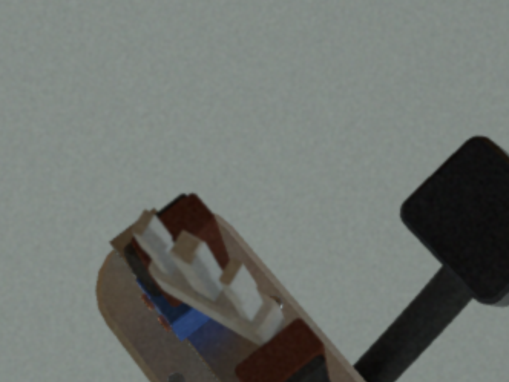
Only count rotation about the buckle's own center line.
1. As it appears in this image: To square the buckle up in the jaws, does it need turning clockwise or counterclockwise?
Clockwise
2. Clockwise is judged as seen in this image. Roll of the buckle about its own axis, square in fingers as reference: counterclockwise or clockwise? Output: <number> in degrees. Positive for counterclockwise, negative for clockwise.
+20
